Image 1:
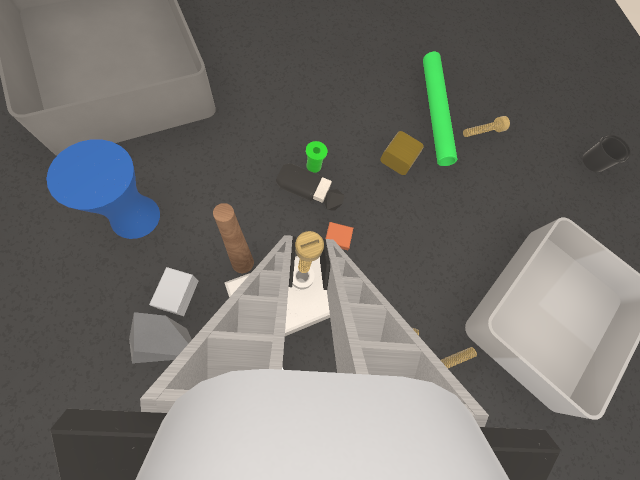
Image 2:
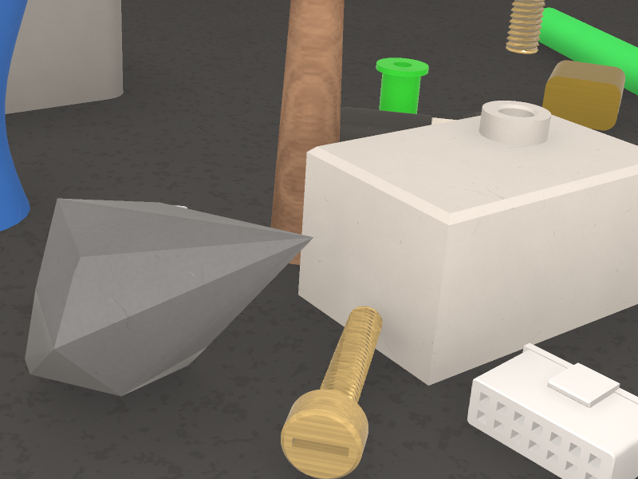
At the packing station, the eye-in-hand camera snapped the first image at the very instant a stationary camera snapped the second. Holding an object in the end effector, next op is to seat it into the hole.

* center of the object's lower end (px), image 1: (303, 267)
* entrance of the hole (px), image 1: (302, 275)
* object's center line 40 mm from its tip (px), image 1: (308, 249)
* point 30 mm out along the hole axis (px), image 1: (305, 264)
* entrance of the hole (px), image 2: (516, 110)
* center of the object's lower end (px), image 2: (521, 50)
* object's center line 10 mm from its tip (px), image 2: (527, 8)
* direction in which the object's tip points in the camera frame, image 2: [-0.06, 0.91, 0.42]
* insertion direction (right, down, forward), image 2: [-0.06, 0.91, 0.42]
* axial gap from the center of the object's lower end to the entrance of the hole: 15 mm
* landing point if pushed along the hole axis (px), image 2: (513, 108)
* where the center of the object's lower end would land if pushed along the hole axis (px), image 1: (302, 272)
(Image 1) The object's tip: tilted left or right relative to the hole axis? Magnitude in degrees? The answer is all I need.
0°
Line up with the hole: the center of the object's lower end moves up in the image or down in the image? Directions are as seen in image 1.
down
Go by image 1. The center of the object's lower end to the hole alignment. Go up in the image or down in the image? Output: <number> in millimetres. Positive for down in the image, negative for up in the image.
2
